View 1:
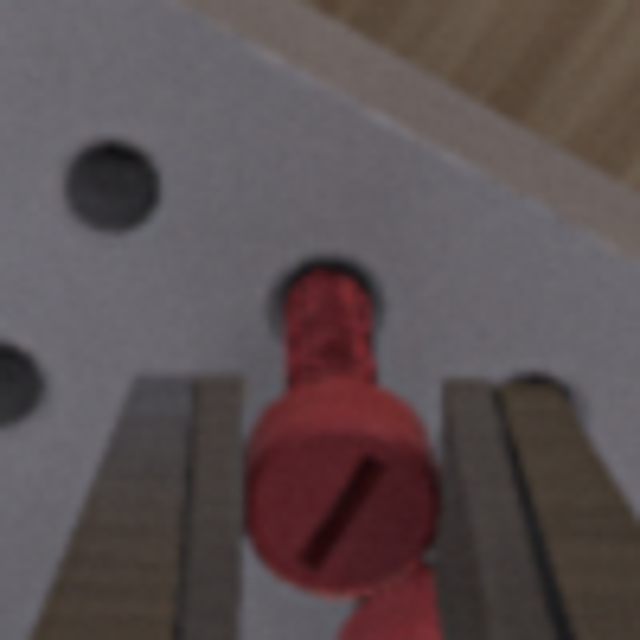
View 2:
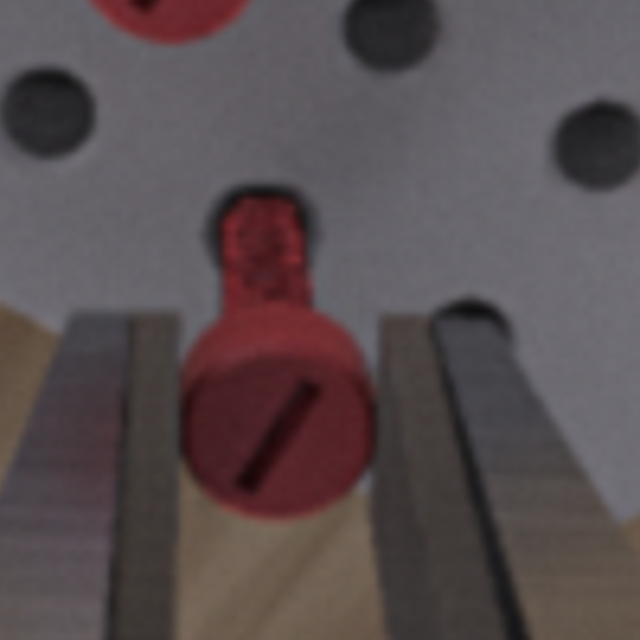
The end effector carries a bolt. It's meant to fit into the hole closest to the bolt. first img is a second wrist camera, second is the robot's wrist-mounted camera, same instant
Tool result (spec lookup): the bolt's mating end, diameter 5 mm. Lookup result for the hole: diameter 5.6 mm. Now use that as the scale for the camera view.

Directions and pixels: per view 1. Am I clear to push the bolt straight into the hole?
Yes. It's lined up and straight, so slide it straight in.
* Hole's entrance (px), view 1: (326, 308)
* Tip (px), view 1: (326, 309)
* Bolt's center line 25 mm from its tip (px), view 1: (341, 509)
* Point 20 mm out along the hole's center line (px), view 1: (337, 461)
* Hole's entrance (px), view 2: (262, 234)
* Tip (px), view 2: (262, 235)
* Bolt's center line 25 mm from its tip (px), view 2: (278, 433)
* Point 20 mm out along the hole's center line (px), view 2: (274, 385)
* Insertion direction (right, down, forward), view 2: [0.00, -0.32, 0.95]
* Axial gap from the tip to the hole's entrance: 0 mm
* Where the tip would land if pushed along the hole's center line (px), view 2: (262, 234)
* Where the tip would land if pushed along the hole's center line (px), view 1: (326, 308)
